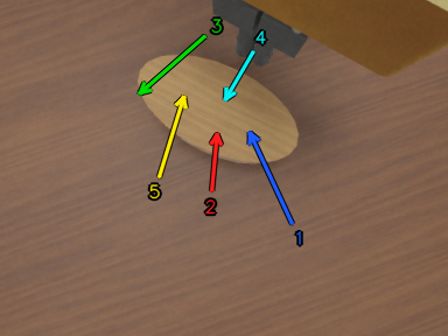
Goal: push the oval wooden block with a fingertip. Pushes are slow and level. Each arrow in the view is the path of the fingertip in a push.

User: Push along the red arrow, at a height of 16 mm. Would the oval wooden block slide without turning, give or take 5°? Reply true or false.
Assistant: true
